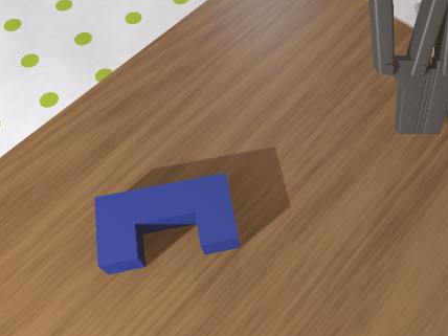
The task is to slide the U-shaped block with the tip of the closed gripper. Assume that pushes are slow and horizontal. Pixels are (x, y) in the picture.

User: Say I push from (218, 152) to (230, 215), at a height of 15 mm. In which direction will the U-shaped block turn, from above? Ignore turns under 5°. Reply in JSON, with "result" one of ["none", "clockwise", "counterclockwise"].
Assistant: {"result": "clockwise"}
